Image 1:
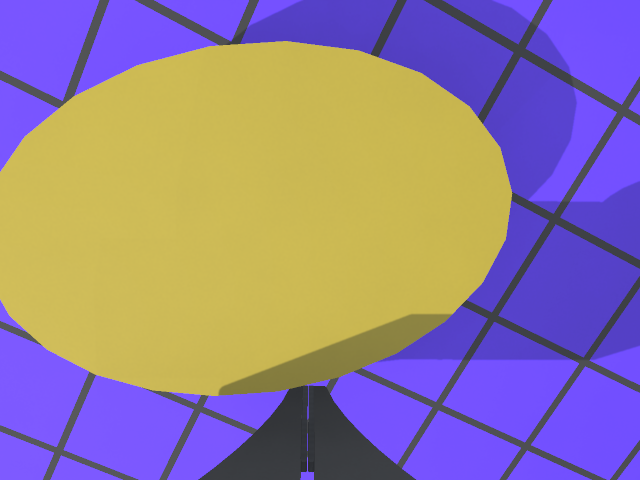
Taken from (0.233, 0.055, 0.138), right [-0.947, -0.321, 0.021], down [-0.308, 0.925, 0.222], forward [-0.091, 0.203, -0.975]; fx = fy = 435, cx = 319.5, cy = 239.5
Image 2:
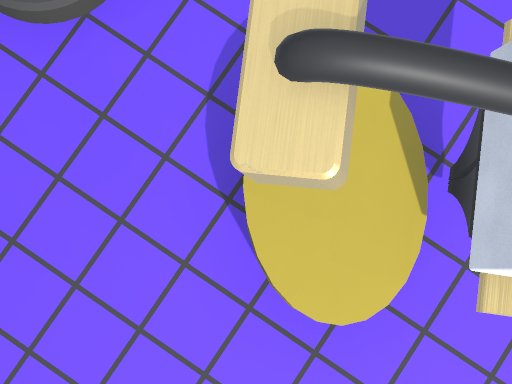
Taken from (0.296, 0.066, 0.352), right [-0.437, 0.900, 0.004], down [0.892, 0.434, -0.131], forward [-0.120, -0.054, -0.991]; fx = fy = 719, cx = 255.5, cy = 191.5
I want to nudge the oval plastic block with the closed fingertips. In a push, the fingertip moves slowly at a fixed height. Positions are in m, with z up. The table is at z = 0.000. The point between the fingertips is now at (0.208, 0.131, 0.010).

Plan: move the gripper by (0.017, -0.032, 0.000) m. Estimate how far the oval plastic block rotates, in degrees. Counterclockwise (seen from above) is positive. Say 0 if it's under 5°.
0
